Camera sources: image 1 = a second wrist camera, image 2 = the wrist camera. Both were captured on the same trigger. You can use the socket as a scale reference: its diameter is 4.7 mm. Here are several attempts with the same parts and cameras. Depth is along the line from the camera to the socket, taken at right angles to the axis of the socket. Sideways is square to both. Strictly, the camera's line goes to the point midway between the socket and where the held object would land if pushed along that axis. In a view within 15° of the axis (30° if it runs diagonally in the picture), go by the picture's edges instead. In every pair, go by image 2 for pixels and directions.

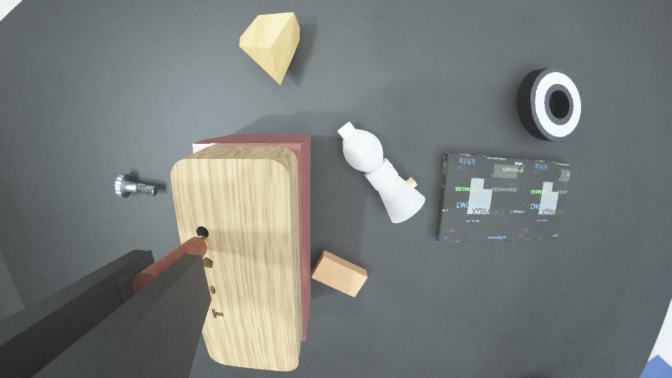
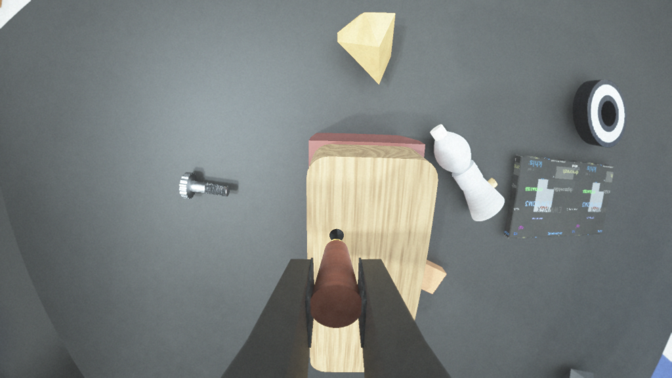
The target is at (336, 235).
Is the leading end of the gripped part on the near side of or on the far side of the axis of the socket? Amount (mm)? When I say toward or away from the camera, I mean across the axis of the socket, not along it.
3 mm to the far side

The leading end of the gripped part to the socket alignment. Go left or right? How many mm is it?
0 mm

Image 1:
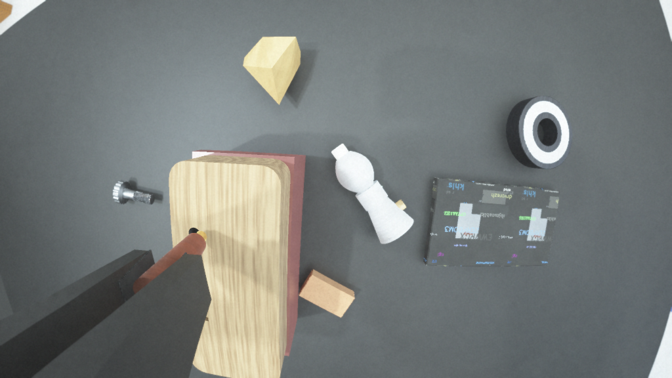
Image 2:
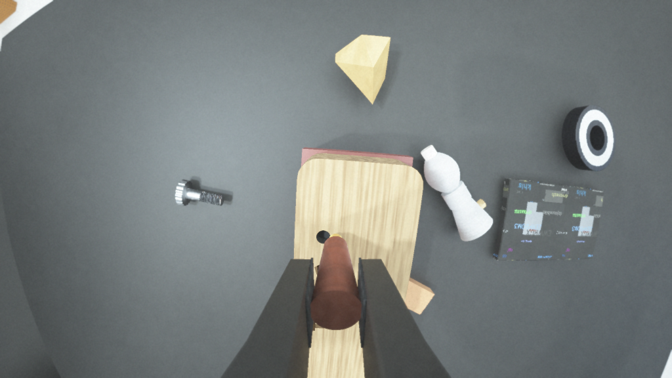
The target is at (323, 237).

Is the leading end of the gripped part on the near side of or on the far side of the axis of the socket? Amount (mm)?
0 mm

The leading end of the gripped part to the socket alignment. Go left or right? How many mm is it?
4 mm left

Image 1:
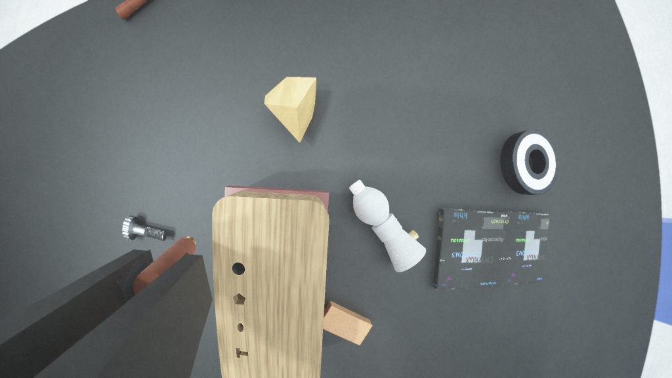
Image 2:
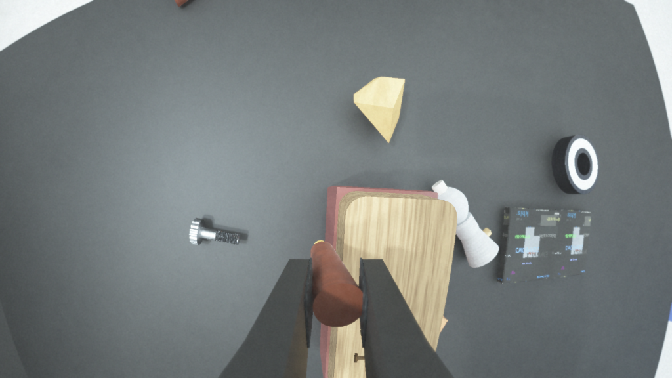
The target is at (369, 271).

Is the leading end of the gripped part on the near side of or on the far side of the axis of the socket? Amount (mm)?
16 mm to the near side

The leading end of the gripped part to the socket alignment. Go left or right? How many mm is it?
12 mm right

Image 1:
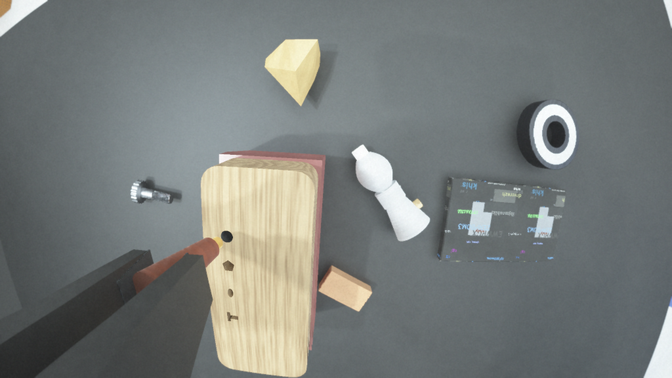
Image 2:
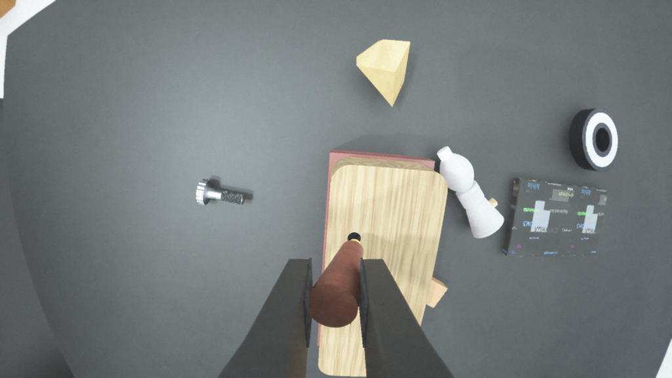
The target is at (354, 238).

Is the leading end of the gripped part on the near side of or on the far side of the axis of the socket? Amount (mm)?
1 mm to the near side

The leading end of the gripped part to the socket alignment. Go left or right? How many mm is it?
0 mm

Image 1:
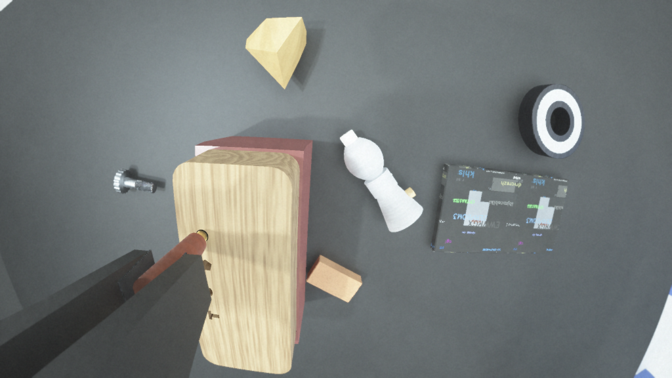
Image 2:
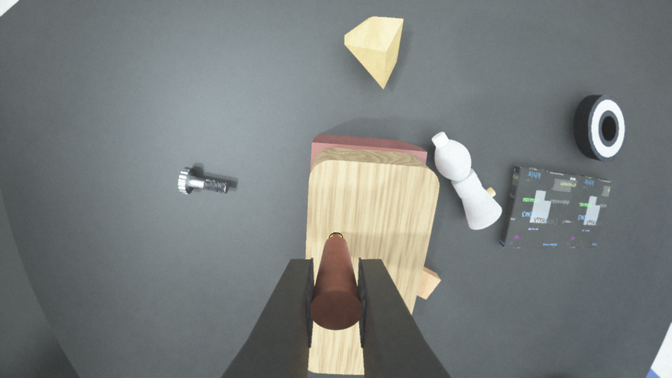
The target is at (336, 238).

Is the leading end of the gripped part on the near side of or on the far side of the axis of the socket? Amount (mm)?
0 mm

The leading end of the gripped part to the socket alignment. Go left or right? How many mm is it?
0 mm
